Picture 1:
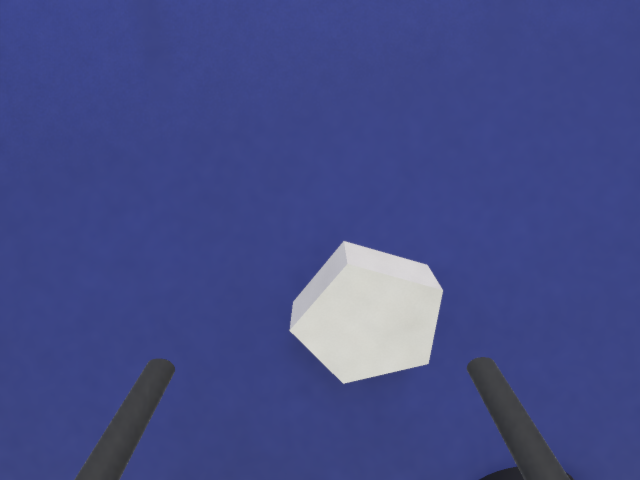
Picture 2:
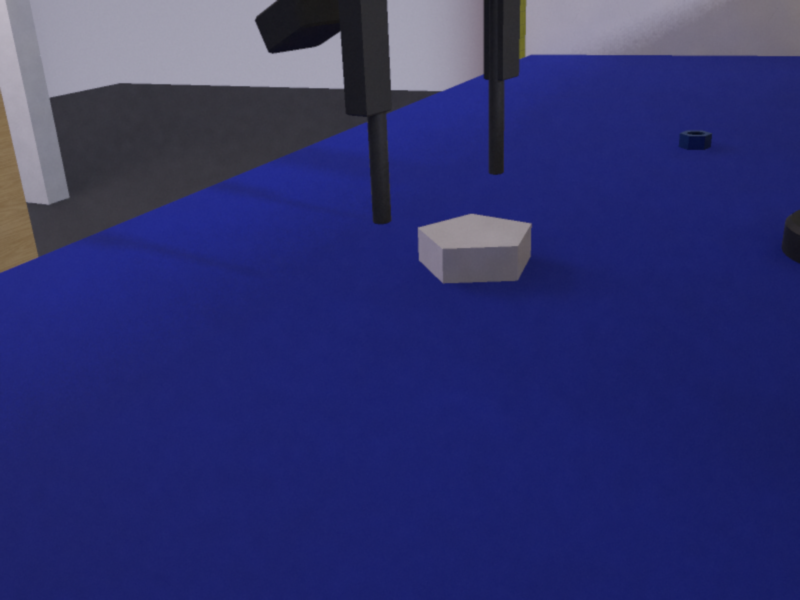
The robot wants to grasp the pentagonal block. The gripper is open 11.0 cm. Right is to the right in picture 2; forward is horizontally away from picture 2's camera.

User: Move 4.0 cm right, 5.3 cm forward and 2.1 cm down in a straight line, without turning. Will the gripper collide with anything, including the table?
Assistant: No
